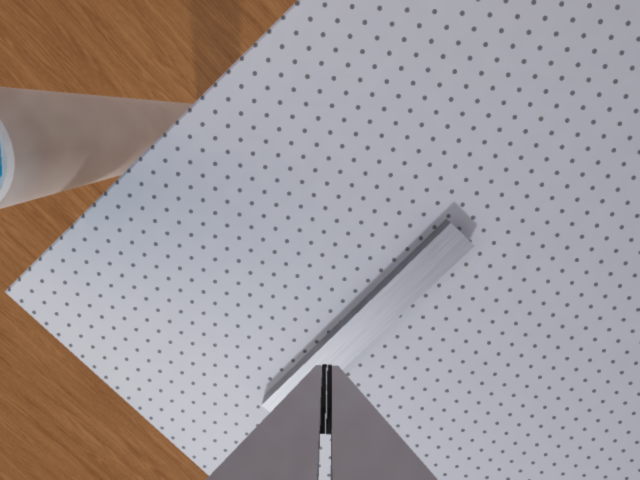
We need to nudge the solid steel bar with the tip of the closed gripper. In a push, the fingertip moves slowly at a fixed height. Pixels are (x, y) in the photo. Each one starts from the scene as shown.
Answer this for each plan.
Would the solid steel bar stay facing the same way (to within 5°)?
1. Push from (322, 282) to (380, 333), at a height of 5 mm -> No.
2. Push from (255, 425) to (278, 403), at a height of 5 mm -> Yes.
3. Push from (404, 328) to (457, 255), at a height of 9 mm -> Yes.
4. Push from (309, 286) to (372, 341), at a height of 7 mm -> No.
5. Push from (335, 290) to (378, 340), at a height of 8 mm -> No.
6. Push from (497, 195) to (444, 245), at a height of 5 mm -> Yes.
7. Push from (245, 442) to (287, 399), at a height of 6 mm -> Yes.
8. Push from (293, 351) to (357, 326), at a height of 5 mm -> No.
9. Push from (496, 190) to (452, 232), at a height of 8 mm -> Yes.
